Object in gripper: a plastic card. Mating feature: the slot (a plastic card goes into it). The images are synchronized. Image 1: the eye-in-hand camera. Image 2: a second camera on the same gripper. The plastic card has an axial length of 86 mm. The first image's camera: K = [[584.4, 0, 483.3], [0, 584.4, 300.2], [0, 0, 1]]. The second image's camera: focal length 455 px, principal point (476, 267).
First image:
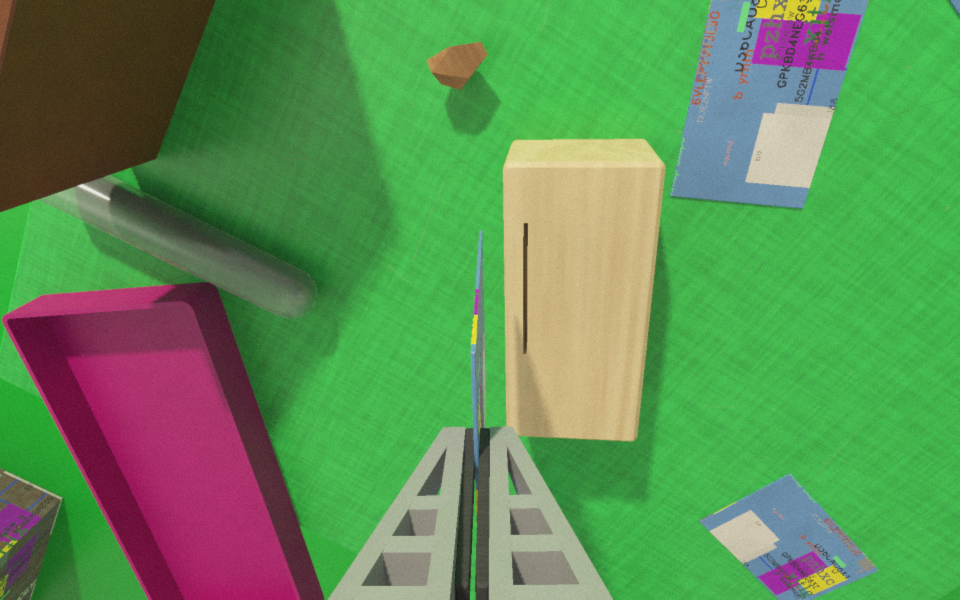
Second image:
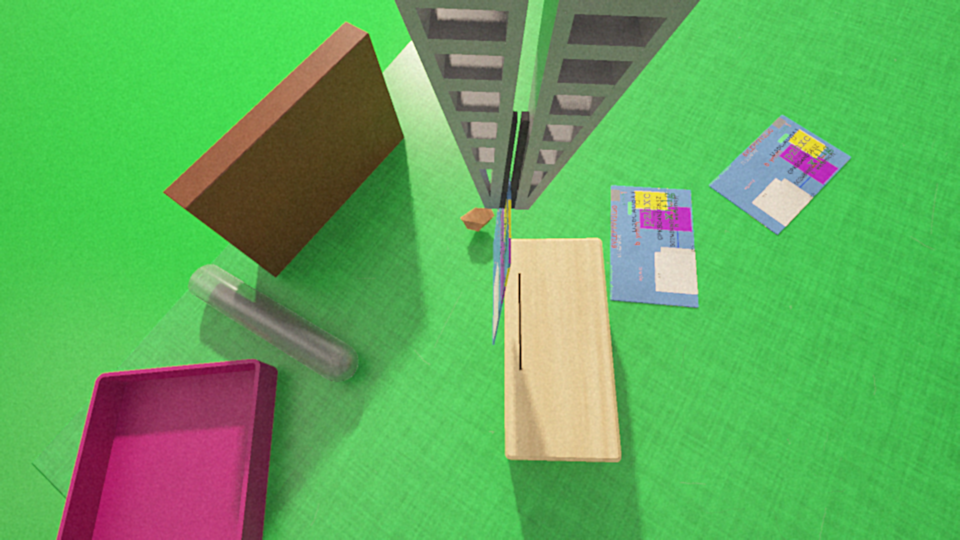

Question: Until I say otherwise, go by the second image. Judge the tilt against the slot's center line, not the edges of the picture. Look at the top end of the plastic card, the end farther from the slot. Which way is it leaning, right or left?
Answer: Right
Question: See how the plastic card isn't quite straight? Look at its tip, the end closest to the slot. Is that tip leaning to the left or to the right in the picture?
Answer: Left
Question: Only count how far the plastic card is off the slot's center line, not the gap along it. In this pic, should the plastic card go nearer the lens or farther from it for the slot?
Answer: Nearer
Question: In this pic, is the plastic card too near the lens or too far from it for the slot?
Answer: Too far
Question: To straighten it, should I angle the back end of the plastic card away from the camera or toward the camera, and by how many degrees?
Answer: Toward the camera, 3.3 degrees
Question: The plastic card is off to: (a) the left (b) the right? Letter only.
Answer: a
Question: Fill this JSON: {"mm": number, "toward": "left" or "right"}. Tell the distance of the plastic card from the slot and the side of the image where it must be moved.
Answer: {"mm": 12.8, "toward": "right"}
